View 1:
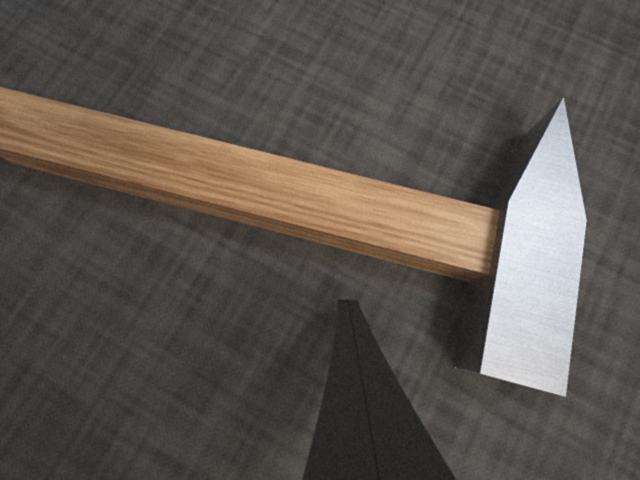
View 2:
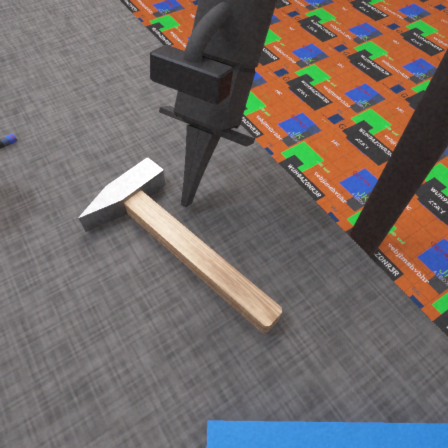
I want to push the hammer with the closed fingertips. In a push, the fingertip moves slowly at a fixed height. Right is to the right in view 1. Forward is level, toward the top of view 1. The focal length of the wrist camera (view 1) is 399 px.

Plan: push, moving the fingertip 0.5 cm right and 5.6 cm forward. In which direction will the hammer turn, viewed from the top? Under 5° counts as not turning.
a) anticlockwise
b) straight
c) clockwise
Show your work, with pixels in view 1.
The push goes from [346, 314] to [358, 171].
In view 1, it goes mostly up.
The center of mass is at [486, 254]. Projected to the push's height, it's at [482, 256].
The push's line passes left of the center of mass.
Pushing up, left of the center of mass, turns it clockwise.
Answer: c

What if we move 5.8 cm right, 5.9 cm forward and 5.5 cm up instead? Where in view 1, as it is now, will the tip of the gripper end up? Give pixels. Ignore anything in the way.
[573, 80]

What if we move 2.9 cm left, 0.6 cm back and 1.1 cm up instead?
[263, 330]
